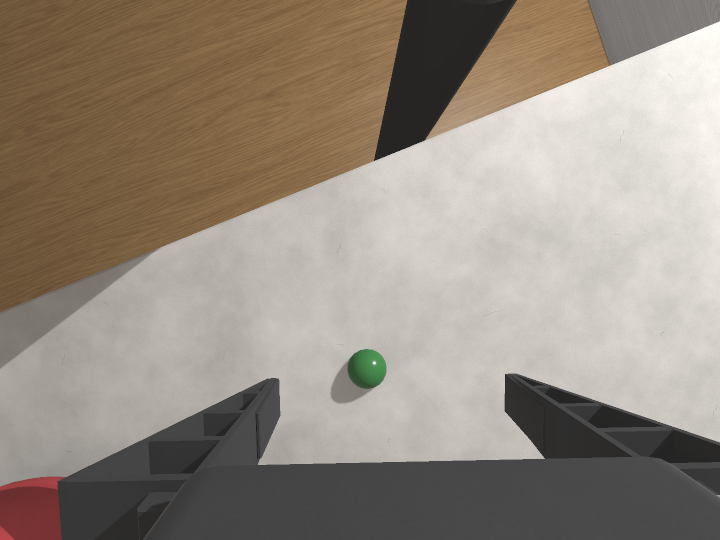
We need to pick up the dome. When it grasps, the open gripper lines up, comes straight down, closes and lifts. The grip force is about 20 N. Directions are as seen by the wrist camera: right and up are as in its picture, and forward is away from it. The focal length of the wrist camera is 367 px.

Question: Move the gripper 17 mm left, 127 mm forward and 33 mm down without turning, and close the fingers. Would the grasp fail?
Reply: Yes.

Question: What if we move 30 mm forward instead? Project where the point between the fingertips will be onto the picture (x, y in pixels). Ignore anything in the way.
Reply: (387, 375)

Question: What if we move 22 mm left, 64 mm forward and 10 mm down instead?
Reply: (347, 375)
